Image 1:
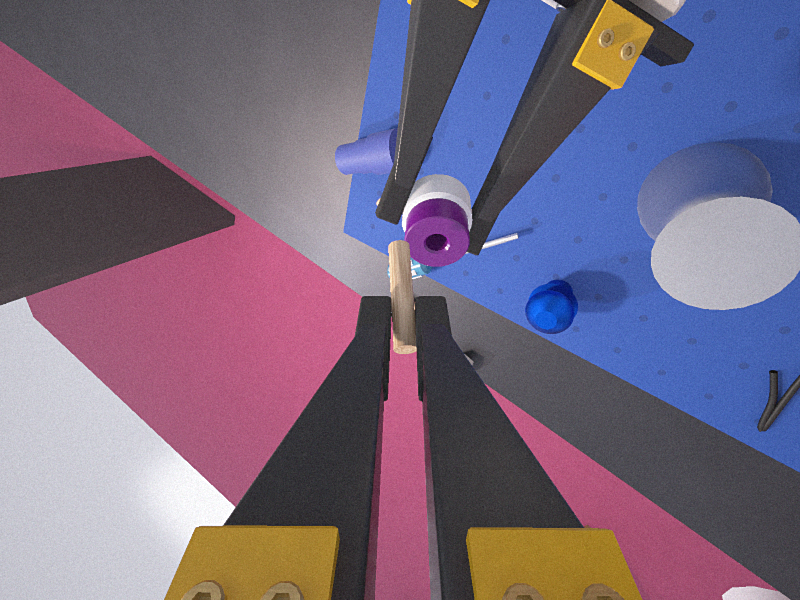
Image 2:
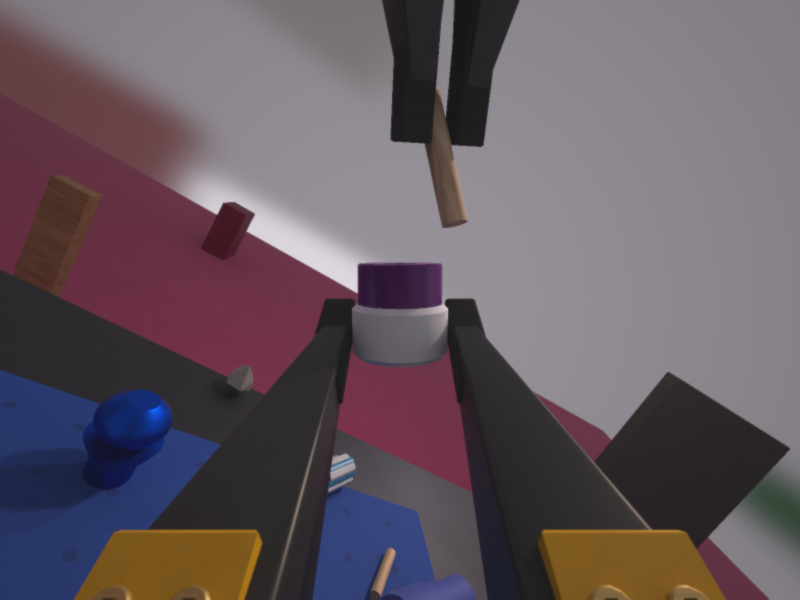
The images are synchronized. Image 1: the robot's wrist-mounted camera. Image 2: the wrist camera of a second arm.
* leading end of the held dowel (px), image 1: [398, 246]
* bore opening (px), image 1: [436, 243]
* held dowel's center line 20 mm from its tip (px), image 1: [402, 304]
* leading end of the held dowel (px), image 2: [454, 223]
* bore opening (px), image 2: [400, 263]
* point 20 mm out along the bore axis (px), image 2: [400, 182]
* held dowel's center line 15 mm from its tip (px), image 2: [442, 166]
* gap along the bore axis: 9.8 mm
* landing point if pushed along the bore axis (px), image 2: [454, 263]
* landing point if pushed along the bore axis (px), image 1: [400, 226]
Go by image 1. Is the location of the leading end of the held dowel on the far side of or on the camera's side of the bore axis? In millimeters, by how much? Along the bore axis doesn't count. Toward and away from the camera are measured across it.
6.6 mm to the camera's side
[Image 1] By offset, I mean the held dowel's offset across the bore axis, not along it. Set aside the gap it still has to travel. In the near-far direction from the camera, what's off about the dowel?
It's too near the camera.
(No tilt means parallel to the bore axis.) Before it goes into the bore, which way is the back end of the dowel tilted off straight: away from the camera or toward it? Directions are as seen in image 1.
The back end is tilted 13.6° away from the camera.
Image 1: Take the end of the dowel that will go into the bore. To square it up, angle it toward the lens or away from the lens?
Away from the lens
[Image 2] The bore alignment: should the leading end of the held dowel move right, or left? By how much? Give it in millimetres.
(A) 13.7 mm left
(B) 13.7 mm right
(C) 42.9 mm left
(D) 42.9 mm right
A
